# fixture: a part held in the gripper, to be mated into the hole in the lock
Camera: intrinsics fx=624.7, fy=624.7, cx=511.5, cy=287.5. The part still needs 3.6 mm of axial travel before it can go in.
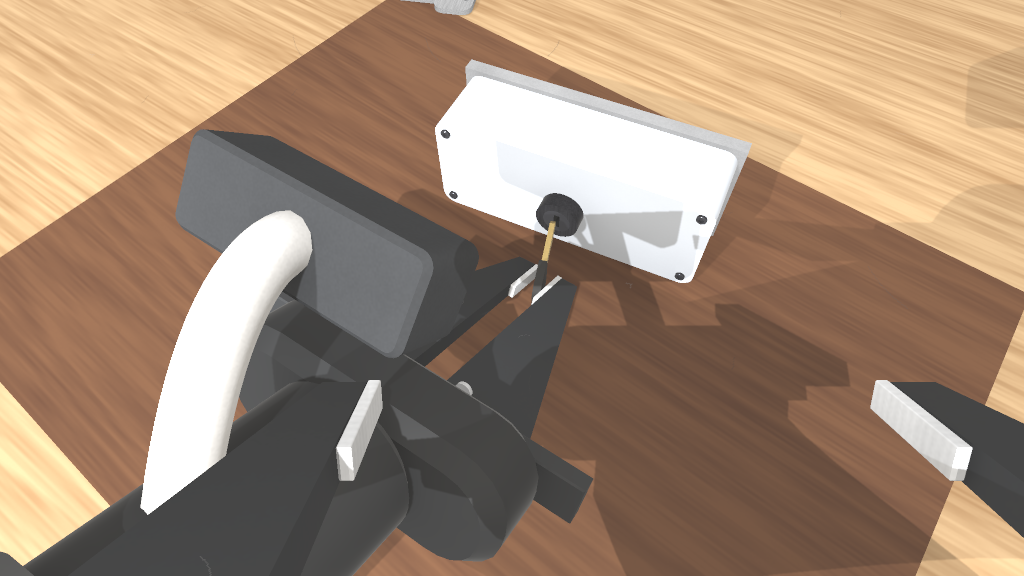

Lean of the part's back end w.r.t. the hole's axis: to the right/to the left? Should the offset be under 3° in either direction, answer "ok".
right
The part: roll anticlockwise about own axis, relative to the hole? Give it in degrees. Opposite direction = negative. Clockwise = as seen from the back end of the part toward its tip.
0
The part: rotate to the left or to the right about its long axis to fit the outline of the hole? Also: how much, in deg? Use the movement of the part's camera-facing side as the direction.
0°
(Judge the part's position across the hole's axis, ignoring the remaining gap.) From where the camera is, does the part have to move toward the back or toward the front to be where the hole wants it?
back
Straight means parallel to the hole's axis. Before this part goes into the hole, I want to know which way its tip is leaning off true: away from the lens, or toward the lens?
Away from the lens
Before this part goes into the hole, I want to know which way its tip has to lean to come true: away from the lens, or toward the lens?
Toward the lens
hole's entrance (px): (556, 221)
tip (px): (553, 222)
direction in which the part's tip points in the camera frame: [0.20, -0.82, 0.53]
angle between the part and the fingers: 32°
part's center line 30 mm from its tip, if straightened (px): (524, 274)
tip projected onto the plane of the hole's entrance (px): (556, 216)
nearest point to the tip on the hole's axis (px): (553, 227)
